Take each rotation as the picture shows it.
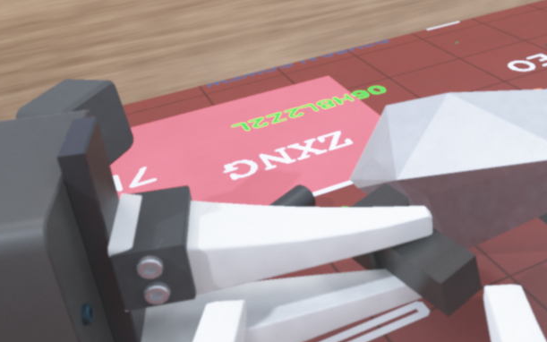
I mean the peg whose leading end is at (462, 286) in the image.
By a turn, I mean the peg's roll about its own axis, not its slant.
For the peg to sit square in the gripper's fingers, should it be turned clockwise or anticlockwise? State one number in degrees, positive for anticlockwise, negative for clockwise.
-10
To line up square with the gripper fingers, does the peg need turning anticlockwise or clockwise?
clockwise
